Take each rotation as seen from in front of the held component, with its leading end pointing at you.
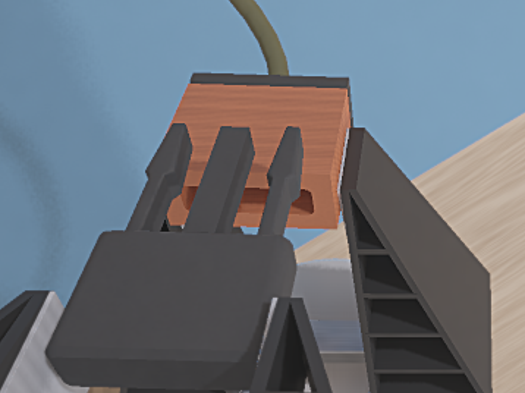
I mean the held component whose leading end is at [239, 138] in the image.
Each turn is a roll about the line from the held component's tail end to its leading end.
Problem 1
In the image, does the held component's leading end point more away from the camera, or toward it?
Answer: away
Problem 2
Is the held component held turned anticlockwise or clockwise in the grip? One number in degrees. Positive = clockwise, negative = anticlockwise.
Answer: 0
